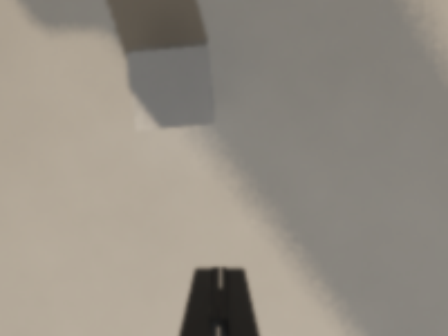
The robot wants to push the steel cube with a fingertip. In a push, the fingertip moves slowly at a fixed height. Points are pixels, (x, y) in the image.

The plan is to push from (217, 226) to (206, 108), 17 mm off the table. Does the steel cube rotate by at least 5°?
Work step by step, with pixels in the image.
In the image, it goes mostly up.
The center of mass is at (173, 83).
The push's line passes right of the center of mass.
Pushing up, right of the center of mass, turns it counterclockwise.
Answer: Yes.
